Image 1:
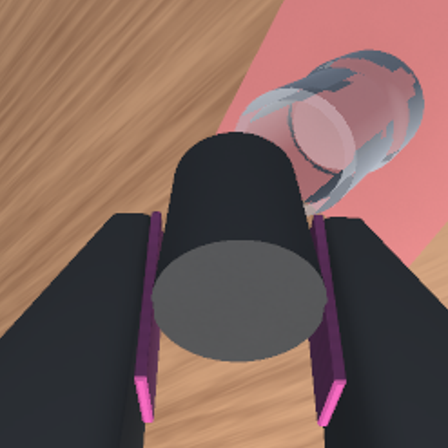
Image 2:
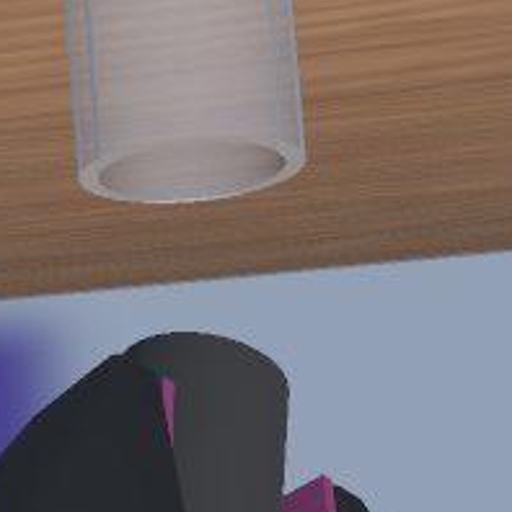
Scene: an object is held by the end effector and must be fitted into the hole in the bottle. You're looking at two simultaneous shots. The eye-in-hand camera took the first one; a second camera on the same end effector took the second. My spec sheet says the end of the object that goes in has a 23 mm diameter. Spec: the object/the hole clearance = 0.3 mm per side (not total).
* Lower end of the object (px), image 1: [234, 184]
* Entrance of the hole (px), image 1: [291, 153]
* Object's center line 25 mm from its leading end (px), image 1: [238, 284]
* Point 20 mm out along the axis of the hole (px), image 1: [249, 180]
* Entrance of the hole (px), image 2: [192, 173]
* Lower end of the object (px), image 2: [202, 383]
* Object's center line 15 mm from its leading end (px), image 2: [183, 490]
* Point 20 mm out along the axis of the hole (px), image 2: [205, 330]
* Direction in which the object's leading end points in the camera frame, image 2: [0.16, -0.84, 0.52]
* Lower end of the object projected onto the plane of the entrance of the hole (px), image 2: [184, 175]
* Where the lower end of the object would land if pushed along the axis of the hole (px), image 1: [292, 148]

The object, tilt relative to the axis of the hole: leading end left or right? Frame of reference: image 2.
Right

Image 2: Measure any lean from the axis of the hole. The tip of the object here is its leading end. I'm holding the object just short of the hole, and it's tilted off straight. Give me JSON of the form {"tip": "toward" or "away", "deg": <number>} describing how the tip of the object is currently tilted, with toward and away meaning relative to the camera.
{"tip": "away", "deg": 30.8}

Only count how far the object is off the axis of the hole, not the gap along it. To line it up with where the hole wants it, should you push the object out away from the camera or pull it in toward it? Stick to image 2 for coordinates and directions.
Pull in

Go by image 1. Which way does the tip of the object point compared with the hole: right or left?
Left
